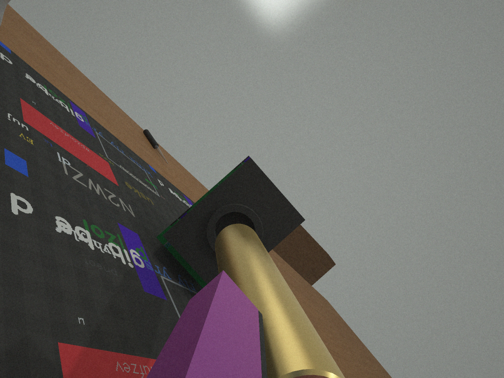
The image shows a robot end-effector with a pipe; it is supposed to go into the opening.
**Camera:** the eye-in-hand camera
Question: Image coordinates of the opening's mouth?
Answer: (234, 232)

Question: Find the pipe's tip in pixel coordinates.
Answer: (237, 245)

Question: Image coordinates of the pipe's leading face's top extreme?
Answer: (237, 223)

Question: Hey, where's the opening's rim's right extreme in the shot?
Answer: (255, 232)

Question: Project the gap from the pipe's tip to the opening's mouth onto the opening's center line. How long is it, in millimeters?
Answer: Hard to tell from nearly end-on: roughly 26 to 47 mm. A side view would settle it.

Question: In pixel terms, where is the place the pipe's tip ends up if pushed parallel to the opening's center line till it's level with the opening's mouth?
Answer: (237, 233)

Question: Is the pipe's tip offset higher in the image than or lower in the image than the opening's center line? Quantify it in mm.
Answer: lower, 0.5 mm

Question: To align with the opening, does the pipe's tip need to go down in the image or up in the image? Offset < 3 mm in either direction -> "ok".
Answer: ok

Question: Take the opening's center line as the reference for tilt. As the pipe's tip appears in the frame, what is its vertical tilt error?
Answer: Tip tilted up

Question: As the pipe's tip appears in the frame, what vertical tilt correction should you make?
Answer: Tip tilted down

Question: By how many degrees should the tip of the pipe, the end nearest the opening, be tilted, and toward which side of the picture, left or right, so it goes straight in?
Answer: 6° to the right

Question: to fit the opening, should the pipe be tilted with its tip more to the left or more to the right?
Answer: right
